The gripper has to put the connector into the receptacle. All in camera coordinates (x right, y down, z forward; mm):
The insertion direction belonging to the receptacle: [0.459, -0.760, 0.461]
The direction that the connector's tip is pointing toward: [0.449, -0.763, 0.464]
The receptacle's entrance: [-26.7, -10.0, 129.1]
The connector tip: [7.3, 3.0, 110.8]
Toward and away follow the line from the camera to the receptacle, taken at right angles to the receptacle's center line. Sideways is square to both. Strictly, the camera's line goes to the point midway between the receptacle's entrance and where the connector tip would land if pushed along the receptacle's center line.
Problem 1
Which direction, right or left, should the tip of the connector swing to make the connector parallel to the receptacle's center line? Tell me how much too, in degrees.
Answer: 1° right
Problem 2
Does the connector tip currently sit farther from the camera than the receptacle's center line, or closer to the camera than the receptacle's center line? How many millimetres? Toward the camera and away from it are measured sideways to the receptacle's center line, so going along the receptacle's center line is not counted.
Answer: 22 mm closer
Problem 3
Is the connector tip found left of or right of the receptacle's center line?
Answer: right
